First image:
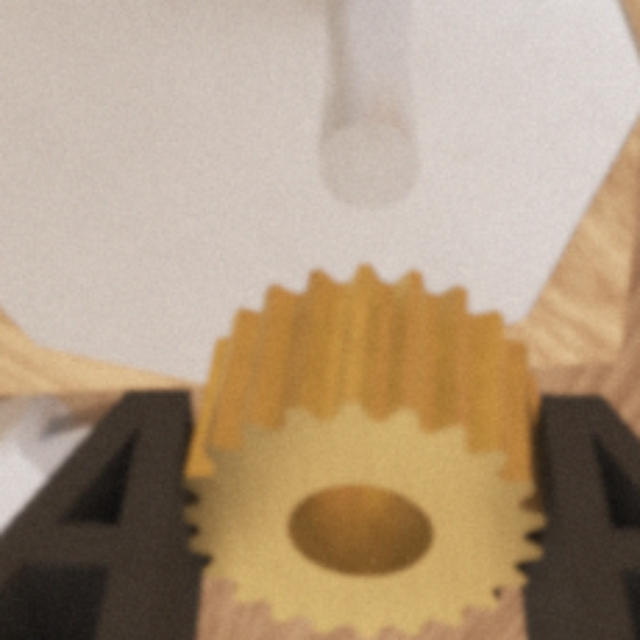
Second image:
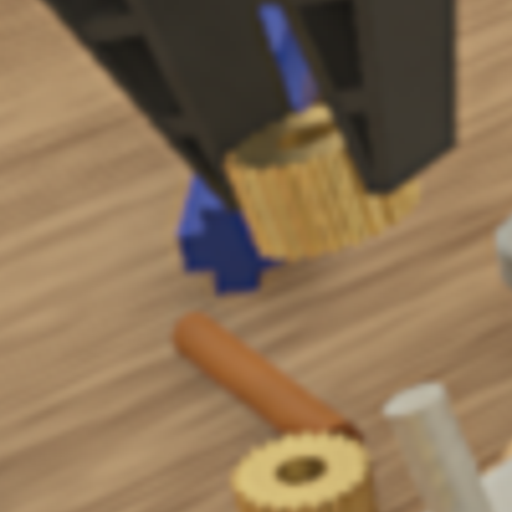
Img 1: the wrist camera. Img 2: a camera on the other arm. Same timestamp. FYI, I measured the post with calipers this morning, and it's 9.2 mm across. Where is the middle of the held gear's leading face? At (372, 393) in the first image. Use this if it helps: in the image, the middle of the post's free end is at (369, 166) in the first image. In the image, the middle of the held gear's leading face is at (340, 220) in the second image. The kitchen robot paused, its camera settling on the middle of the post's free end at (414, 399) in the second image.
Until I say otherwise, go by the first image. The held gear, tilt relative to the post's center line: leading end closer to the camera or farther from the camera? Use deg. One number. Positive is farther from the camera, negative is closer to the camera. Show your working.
Leading end at (372, 393)
10 mm back along its center line: (363, 497)
If it were straight, that would be at (372, 498)
The difference has a component of 0.6 px closer to the camera
At about 9.59 px/mm, that's 0.6 / 9.59 = 0.1 mm
Its rear end leans asin(0.1 / 10) = 1° that way, so its leading end points farther from the camera
So: 1

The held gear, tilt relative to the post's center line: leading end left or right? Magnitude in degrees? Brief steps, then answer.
Leading end at (372, 393)
10 mm back along its center line: (363, 497)
If it were straight, that would be at (372, 498)
The difference has a component of 9.6 px left
At about 14.86 px/mm, that's 9.6 / 14.86 = 0.6 mm
Its rear end leans asin(0.6 / 10) = 3° that way, so its leading end points right
So: right, 3°

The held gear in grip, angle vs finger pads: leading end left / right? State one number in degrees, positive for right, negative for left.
4

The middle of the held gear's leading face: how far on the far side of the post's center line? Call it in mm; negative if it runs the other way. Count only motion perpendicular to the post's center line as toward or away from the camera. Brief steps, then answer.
The first image: leading end at (372, 393), post at (369, 166)
The second image: leading end at (340, 220), post at (414, 399)
Let g be the gap along the axis, d the offset away from the first image's camera, and s the offset to the right in the first image
s ≈ 0.1 mm
In the first image it looks 16.2 mm out along the axis: 0.56 g + 0.83 d = 16.2
In the second image it looks 27.0 mm out along the axis: 0.94 g + 0.24 d + 0.25 s = 27.0
Solving: g = 28.6 mm, d = 0.2 mm
So: 0.2
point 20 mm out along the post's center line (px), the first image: (369, 314)
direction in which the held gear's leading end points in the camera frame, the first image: [0.06, -0.72, 0.70]
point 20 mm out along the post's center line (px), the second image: (363, 276)
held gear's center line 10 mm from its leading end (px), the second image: (316, 155)
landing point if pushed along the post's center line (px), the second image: (413, 399)
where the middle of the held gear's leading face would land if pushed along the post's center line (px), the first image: (370, 167)

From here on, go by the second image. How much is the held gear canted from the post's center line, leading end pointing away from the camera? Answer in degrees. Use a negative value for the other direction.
3

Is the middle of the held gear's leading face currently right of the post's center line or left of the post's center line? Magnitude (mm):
0.0 mm
